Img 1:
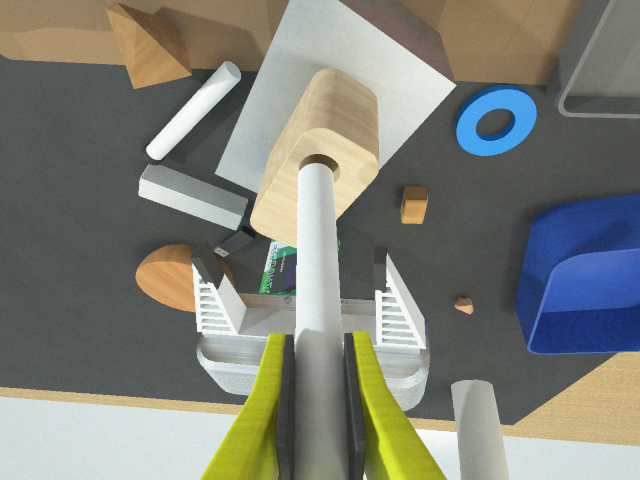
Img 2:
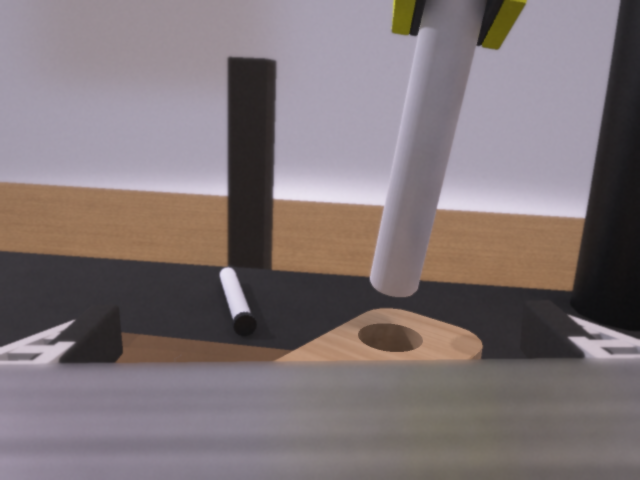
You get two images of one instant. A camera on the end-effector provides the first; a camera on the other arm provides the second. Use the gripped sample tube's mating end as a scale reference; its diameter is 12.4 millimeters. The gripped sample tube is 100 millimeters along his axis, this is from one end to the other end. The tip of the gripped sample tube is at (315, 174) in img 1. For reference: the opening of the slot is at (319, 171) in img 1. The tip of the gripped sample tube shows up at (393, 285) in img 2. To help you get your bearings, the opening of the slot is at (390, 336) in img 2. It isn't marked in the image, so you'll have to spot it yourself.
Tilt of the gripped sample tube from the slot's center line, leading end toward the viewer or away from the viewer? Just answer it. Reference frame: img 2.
away

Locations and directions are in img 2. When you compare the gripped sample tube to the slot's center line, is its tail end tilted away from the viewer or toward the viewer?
toward

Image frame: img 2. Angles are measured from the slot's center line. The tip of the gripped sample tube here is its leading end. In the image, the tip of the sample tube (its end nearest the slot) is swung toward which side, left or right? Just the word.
left

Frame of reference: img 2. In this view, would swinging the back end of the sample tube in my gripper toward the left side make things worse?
No

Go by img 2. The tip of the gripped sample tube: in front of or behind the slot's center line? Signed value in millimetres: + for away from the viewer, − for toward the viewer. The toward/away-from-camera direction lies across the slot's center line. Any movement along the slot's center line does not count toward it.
+7

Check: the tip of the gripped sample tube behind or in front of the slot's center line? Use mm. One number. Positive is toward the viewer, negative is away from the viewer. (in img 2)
-7
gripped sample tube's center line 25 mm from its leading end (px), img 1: (316, 233)
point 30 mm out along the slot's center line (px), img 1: (311, 228)
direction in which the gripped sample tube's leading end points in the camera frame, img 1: [-0.03, -0.85, 0.53]
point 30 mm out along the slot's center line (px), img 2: (400, 220)
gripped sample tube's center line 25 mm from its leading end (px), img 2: (413, 194)
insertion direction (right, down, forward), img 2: [-0.05, 0.96, 0.28]
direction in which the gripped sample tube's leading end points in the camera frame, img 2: [-0.14, 0.90, 0.41]
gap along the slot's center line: 11 mm
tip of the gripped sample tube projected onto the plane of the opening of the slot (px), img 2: (389, 324)
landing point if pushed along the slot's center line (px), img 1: (318, 155)

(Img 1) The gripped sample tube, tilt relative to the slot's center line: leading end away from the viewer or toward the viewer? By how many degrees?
6.7° toward

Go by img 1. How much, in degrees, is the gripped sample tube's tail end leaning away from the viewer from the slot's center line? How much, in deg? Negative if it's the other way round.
+6.7

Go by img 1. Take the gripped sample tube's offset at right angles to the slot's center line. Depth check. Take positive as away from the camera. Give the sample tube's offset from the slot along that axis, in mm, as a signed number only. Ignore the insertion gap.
-7
